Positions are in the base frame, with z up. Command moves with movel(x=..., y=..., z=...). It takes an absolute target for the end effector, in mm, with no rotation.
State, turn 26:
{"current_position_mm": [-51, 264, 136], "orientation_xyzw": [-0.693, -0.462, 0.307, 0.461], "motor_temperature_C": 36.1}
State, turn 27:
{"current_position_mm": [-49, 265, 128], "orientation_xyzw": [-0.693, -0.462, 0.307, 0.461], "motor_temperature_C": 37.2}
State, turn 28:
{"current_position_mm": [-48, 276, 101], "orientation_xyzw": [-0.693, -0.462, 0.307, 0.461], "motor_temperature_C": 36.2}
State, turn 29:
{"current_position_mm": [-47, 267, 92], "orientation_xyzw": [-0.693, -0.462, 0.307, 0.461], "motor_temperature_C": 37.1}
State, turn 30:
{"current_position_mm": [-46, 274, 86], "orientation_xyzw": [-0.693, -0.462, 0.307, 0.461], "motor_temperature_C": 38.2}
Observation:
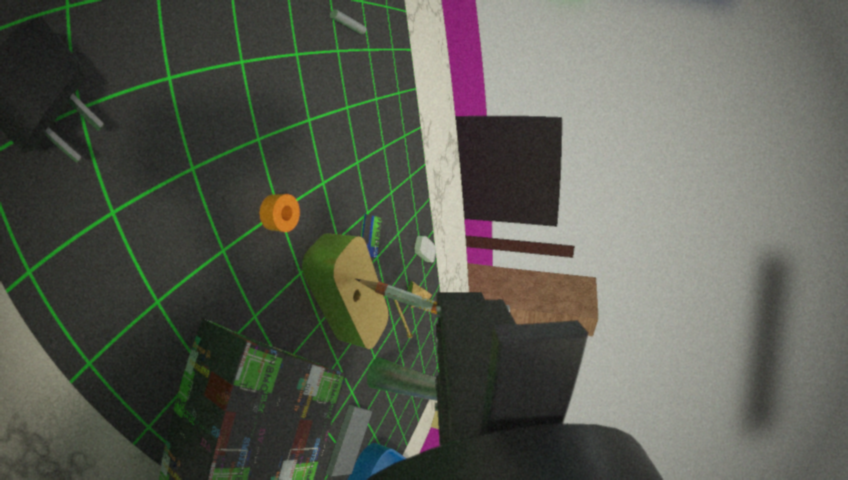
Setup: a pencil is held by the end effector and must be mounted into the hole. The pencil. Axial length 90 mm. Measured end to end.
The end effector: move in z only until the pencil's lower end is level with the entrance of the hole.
movel(x=-46, y=274, z=86)
